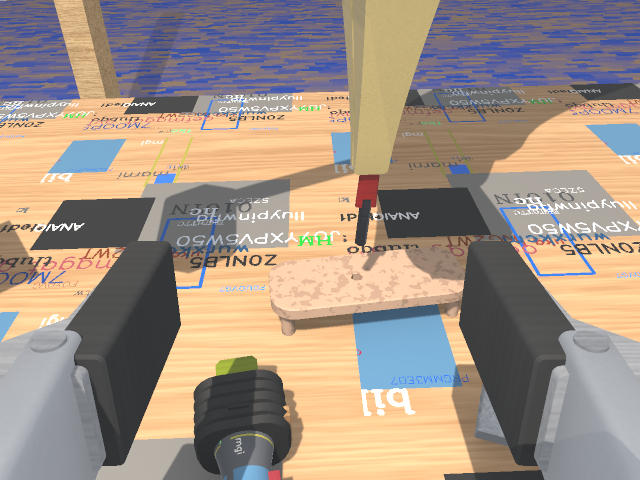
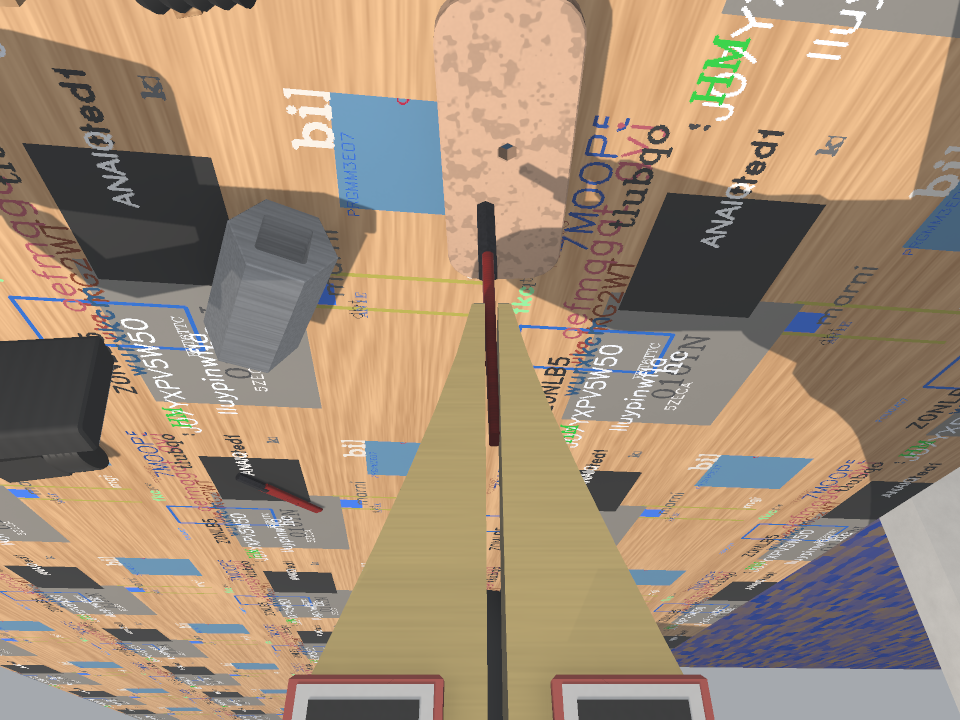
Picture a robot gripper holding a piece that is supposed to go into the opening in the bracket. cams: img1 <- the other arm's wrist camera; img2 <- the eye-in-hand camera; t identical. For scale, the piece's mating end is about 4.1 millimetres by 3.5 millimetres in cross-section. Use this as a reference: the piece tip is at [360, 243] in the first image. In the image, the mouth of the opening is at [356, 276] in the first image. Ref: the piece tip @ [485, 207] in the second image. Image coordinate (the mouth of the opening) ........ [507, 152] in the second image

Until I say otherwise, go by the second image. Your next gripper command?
Tilt the piece's rear end 5.4° closer to the camera, pivoting on its tip. Shift the piece 5.2 mm right. Then push it straight in.
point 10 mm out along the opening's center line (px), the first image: [357, 254]
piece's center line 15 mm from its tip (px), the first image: [365, 205]
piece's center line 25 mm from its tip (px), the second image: [489, 307]
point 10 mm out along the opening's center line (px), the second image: [509, 181]
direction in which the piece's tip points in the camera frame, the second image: [-0.02, -0.86, 0.52]
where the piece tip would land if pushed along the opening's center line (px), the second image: [484, 152]
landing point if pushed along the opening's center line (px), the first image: [359, 285]
